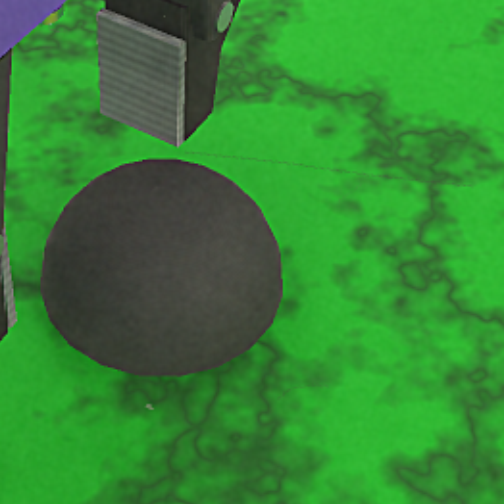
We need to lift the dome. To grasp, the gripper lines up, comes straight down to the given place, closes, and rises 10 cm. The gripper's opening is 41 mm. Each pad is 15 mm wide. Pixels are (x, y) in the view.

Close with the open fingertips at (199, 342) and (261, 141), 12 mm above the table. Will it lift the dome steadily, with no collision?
No
